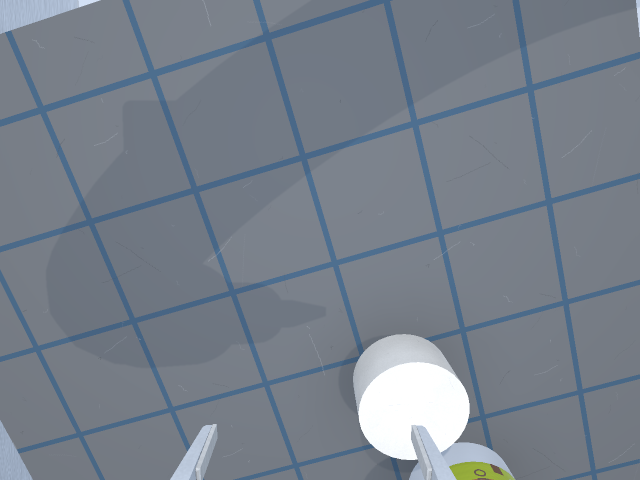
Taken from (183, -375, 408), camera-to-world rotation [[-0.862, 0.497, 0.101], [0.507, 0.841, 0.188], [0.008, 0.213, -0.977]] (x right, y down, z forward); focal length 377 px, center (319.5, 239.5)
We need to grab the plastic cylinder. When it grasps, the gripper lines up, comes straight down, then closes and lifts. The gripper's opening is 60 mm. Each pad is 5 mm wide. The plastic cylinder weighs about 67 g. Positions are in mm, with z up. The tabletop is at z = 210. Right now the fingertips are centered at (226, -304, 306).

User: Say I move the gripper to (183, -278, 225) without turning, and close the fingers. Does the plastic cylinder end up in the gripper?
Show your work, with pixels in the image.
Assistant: Open fingertips: (354, 322) and (469, 322)
Their height above the table: 15 mm
Way in: clear.
Between the pads: nothing. They close 11 mm to the side of it.
Answer: No

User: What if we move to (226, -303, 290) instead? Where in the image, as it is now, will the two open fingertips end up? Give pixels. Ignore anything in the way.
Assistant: (230, 400) and (401, 401)

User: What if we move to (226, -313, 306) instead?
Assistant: (200, 408) and (397, 409)

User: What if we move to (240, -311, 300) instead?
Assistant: (175, 421) and (359, 421)

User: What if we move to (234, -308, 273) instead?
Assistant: (217, 373) and (369, 374)
